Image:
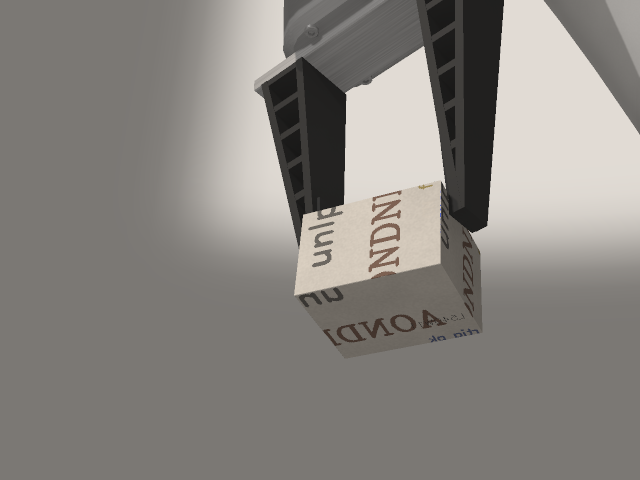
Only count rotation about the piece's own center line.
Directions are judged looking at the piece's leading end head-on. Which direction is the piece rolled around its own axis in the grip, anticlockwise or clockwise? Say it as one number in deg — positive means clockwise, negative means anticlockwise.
16
